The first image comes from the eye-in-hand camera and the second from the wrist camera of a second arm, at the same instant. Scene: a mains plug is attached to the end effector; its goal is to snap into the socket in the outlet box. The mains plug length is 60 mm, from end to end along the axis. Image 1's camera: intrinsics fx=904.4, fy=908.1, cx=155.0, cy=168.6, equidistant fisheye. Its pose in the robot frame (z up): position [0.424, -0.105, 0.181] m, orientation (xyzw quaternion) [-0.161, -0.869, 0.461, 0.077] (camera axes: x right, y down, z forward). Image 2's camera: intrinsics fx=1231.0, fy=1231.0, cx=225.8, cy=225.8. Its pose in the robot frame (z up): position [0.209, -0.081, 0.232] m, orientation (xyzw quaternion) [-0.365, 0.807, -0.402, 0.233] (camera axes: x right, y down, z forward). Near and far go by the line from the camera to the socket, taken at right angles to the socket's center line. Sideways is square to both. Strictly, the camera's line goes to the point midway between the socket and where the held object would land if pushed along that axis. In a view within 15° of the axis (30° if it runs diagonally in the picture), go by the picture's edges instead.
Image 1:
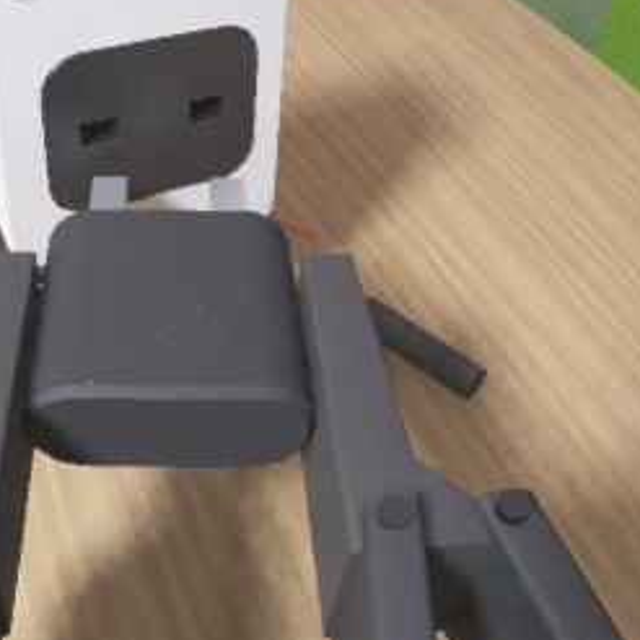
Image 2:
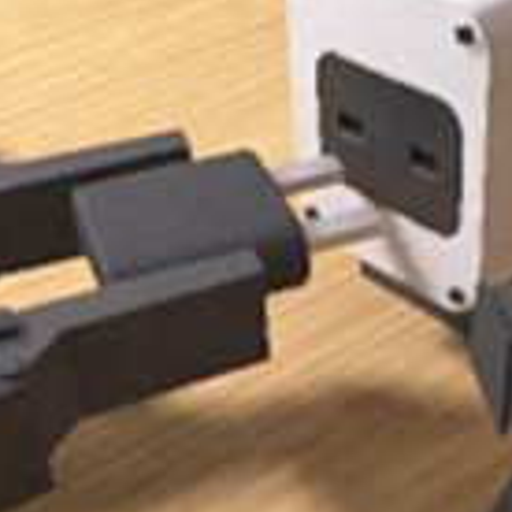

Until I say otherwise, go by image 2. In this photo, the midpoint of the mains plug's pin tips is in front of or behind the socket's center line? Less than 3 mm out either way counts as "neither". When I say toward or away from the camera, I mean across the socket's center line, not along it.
behind

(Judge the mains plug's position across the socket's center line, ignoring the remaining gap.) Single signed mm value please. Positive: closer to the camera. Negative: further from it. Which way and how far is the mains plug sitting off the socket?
-7

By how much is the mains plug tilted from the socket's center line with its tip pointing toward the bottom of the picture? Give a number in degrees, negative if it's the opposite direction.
+14

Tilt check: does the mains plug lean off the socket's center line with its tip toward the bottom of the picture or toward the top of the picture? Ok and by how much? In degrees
14° down

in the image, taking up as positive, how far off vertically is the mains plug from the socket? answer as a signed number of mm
-6 mm

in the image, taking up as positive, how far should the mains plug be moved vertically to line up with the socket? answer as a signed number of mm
+6 mm

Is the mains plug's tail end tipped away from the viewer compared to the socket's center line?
yes

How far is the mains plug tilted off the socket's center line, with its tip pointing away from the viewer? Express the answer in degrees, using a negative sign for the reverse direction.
-17
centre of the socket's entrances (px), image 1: (155, 121)
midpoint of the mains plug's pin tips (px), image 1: (168, 184)
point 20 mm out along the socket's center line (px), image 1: (197, 177)
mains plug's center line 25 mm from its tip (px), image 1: (168, 271)
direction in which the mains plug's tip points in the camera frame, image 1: [0.01, -0.56, 0.83]
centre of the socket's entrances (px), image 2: (386, 144)
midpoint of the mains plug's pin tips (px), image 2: (358, 193)
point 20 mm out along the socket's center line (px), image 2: (318, 180)
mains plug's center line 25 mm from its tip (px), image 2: (250, 220)
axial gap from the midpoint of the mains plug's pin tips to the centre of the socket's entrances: 8 mm
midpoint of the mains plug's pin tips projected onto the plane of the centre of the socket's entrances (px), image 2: (384, 178)
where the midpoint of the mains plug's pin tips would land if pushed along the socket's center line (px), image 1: (152, 162)

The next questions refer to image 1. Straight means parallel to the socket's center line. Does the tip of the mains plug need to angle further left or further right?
Further left
